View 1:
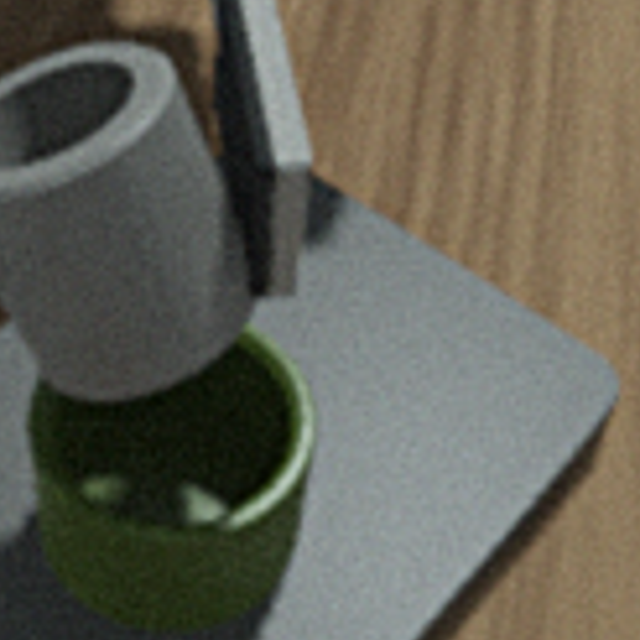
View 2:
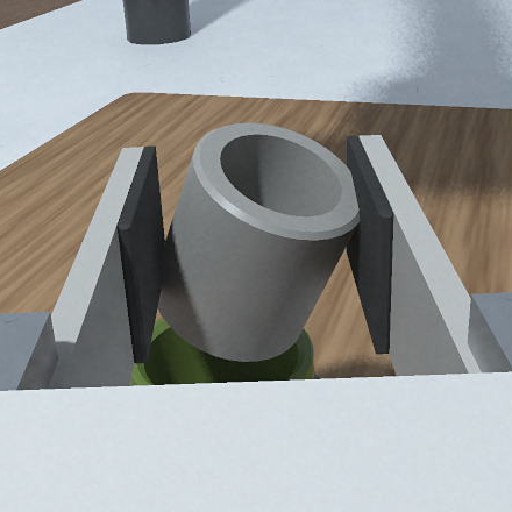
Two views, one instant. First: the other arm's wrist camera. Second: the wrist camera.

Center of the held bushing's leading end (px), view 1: [146, 314]
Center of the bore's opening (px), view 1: [171, 414]
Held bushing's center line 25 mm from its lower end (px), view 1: [51, 121]
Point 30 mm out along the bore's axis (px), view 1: [173, 230]
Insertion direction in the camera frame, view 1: [0.00, 0.63, 0.78]
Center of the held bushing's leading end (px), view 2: [229, 298]
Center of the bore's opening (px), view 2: [220, 349]
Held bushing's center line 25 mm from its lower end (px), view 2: [279, 179]
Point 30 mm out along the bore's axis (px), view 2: [208, 188]
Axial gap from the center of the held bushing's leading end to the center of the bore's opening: 12.6 mm
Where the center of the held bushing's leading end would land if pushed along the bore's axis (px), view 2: [233, 363]
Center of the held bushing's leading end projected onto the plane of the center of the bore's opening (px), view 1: [147, 385]
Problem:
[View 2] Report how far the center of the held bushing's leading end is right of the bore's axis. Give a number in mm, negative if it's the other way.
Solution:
+2.1
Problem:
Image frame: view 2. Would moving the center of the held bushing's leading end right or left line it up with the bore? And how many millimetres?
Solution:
Left, 2.1 mm
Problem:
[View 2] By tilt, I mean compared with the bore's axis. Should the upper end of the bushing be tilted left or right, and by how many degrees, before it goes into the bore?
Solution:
Left, 19 degrees
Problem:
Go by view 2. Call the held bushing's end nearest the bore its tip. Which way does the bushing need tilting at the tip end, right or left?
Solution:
Right
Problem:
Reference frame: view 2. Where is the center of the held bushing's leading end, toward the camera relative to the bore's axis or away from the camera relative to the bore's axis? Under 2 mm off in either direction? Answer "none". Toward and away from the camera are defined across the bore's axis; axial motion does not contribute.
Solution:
Toward
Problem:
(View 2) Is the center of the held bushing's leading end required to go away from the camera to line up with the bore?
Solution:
Yes
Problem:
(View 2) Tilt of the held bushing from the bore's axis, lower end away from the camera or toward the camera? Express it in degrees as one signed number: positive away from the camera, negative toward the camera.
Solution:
+16
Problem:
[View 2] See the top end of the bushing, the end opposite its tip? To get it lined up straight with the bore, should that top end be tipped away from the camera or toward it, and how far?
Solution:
Away from the camera, 16 degrees.
